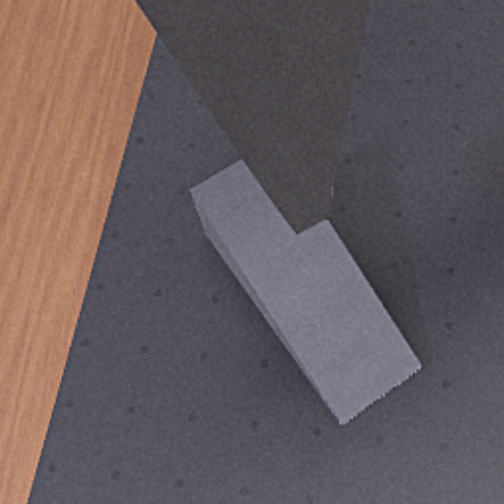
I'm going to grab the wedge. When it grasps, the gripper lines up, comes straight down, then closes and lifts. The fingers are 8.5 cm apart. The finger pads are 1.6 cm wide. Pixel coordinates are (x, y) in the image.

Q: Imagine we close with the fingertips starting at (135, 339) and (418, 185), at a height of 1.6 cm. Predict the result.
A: It's held firmly, and lifts cleanly.
